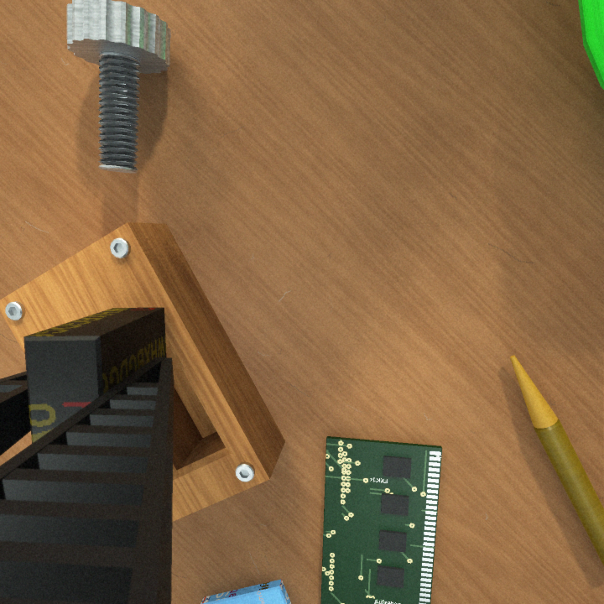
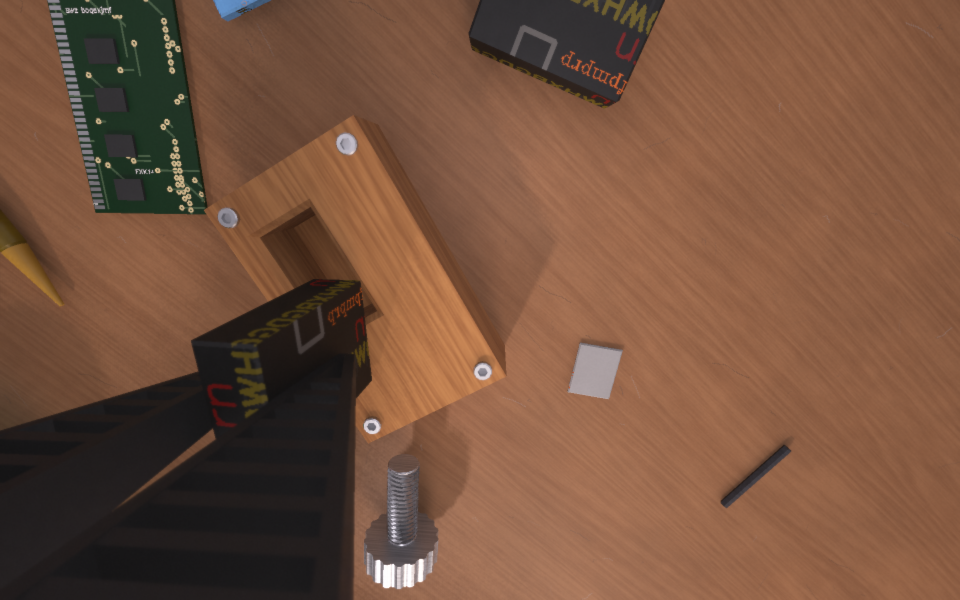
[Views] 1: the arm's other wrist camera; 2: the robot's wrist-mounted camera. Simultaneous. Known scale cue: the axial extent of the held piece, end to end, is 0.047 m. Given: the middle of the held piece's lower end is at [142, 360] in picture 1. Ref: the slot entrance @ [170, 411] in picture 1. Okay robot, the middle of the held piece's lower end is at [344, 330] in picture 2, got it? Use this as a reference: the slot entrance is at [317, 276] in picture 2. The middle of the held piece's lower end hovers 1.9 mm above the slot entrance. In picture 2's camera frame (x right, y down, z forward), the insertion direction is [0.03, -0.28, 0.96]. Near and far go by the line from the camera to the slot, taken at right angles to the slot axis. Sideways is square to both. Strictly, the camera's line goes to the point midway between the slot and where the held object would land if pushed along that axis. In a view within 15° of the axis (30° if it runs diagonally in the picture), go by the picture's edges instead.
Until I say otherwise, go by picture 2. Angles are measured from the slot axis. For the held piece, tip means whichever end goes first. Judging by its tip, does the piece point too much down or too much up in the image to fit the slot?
up
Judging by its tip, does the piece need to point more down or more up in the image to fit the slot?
down
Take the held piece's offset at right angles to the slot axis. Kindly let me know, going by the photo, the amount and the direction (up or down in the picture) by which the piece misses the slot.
Down, 16.3 mm
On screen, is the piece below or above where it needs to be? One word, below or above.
below
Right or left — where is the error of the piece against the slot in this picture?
Right
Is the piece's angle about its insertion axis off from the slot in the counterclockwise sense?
No.
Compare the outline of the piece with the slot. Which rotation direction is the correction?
Counterclockwise
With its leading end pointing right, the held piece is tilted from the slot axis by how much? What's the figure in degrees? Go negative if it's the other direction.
9
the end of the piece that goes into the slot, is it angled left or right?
right
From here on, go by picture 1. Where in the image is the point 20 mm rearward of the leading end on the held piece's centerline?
[116, 379]
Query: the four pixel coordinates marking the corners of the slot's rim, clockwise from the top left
[117, 373], [166, 347], [224, 450], [174, 473]
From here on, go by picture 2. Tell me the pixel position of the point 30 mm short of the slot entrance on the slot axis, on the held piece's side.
[268, 305]
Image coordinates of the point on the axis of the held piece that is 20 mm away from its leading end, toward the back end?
[308, 358]
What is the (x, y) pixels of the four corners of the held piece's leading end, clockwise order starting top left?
[317, 280], [359, 282], [370, 376], [331, 373]
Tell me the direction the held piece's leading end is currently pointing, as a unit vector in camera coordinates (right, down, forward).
[0.20, -0.32, 0.93]
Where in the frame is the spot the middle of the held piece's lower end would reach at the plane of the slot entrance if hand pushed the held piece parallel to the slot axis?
[346, 328]
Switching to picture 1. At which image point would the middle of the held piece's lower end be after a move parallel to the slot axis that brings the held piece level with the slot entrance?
[145, 359]
